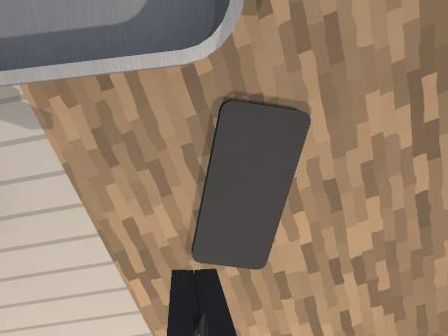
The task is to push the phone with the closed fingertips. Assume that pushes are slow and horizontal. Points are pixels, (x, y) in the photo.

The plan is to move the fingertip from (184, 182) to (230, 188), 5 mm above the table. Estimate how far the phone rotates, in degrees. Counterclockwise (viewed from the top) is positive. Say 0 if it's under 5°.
0
